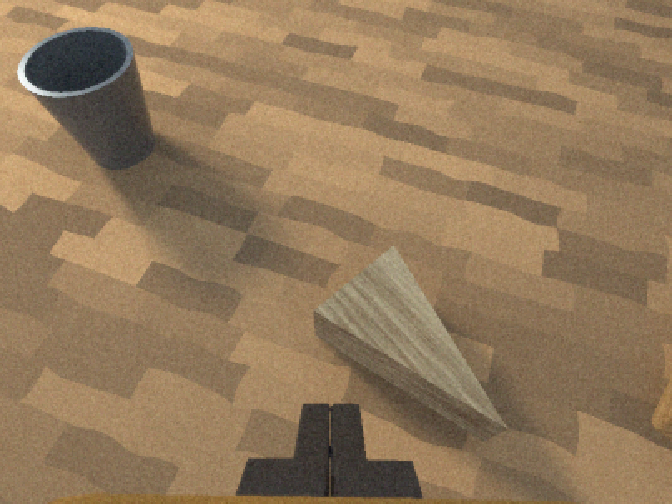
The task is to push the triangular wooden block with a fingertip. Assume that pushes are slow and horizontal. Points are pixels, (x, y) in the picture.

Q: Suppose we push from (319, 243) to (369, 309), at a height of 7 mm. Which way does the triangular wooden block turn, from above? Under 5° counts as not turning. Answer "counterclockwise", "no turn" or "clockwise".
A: no turn
